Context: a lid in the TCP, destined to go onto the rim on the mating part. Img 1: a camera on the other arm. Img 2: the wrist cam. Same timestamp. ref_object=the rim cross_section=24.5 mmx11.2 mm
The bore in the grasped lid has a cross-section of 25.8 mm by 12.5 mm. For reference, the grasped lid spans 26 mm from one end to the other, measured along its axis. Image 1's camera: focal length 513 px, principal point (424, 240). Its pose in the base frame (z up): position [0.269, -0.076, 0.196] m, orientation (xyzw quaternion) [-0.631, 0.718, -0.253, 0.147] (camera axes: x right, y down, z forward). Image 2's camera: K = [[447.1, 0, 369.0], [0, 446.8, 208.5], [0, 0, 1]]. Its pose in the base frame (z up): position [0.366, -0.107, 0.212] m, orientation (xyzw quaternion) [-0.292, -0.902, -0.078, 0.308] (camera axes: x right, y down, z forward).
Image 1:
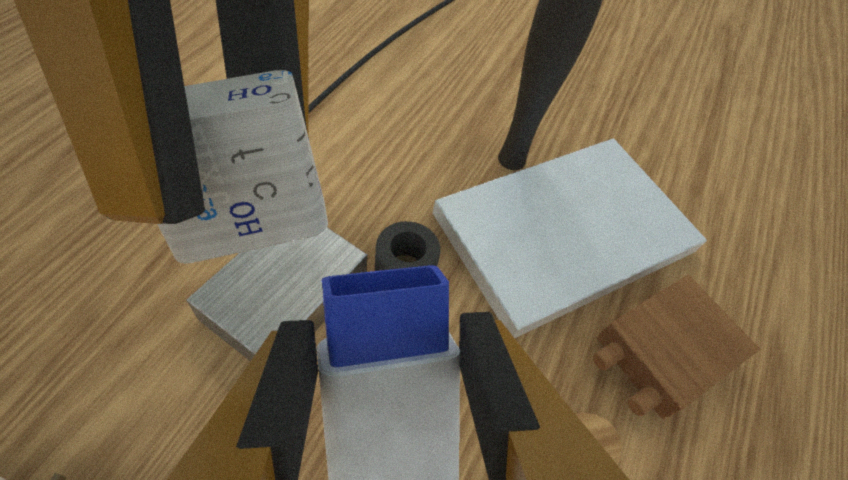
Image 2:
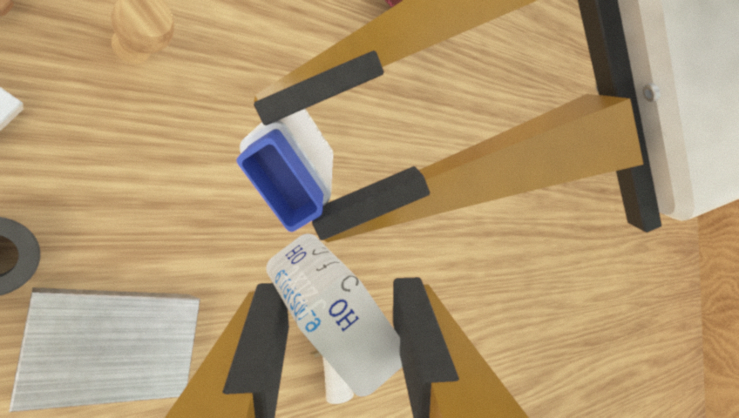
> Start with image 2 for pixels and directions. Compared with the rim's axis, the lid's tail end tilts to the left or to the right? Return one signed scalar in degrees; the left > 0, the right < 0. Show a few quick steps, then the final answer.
Leading end at (316, 286)
20 mm back along its center line: (346, 324)
If it were straight, that would be at (312, 332)
The difference has a component of 31.9 px to the right
At about 4.7 px/mm, that's 31.9 / 4.7 = 6.8 mm
Its tail end leans asin(6.8 / 20) = 20° that way, so its leading end points to the left
=> -20
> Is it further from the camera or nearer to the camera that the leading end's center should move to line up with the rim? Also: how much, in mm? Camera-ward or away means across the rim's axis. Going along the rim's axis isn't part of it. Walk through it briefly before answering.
Image 2: leading end at (316, 286), rim at (280, 186)
Image 1: leading end at (253, 227), rim at (384, 280)
Let g be the gap along the axis, d the offset away from image 2's camera, and s the offset to the right in image 2
s ≈ 14.0 mm
In image 2 it looks 19.7 mm out along the axis: 0.31 g + 0.93 d - 0.18 s = 19.7
In image 1 it looks 11.3 mm out along the axis: 0.92 g + 0.23 d - 0.31 s = 11.3
Solving: g = 12.0 mm, d = 19.9 mm
=> Nearer, 19.9 mm
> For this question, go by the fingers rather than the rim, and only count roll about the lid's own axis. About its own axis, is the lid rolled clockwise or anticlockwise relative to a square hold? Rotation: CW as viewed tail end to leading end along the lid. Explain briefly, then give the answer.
Across its leading end, its midline runs from (292, 304) to (338, 268)
Square in the fingers, that would run from (287, 291) to (342, 280)
So it's rolled about 31° anticlockwise
=> Anticlockwise
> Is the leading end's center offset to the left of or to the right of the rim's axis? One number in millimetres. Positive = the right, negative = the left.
14.0
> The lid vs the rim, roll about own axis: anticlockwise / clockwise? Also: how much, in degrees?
Clockwise, 1°
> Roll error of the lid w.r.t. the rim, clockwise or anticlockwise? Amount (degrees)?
Clockwise, 1°
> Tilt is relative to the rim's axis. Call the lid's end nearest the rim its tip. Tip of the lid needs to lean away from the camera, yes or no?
No
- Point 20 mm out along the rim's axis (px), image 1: (380, 182)
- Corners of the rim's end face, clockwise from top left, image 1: (321, 276), (436, 264), (451, 284), (324, 299)
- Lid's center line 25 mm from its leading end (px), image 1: (207, 104)
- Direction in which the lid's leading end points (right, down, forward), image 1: [0.09, 0.77, 0.63]
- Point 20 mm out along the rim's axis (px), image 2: (269, 212)
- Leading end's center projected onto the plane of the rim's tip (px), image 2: (317, 264)
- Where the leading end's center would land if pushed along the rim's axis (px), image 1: (261, 285)
